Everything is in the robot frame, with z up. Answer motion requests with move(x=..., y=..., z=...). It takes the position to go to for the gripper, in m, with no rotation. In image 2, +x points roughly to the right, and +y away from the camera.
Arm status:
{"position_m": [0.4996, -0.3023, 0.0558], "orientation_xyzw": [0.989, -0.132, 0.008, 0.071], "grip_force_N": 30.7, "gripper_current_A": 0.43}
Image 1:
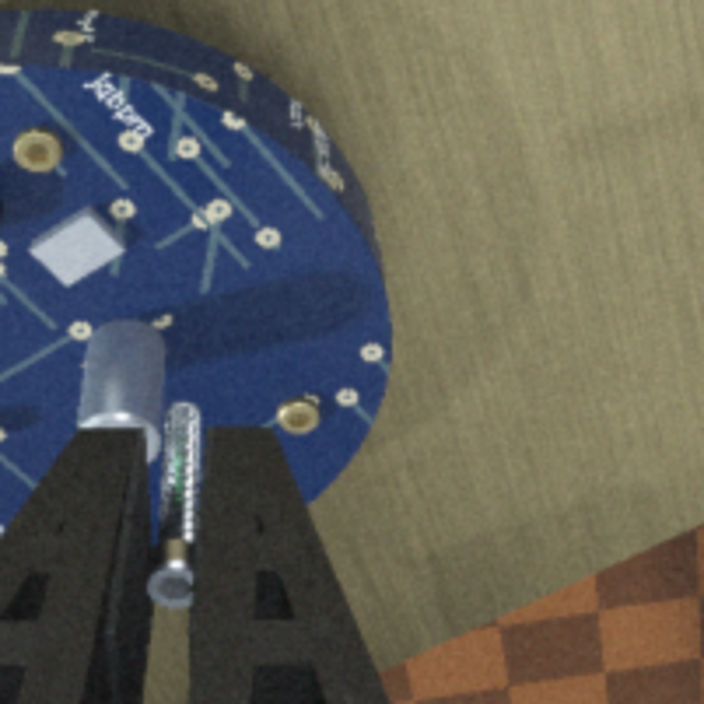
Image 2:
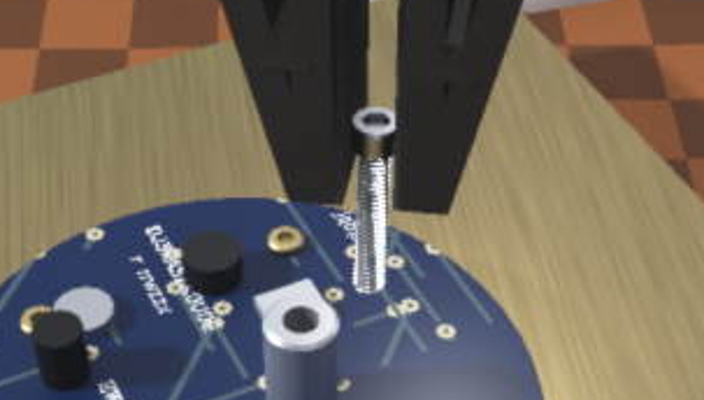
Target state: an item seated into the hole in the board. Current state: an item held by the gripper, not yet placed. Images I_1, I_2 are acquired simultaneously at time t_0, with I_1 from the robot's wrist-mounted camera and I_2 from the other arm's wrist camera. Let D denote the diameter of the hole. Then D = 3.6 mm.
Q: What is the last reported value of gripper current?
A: 0.43 A

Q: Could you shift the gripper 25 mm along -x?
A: move(x=0.4746, y=-0.3023, z=0.0558)
